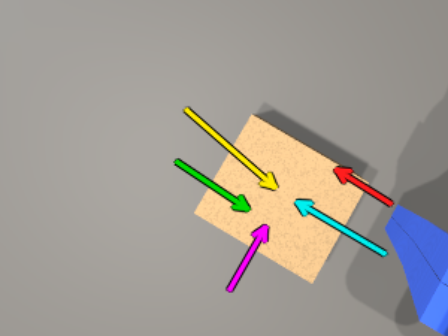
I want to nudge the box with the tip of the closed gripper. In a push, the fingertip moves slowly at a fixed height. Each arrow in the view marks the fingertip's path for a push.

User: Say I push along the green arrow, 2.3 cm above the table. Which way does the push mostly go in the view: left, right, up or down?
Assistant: right

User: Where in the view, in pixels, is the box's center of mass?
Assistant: (281, 192)

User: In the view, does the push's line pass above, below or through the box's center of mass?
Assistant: Below it

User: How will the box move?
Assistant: It slides, and turns counterclockwise by about 15° (seen from above).
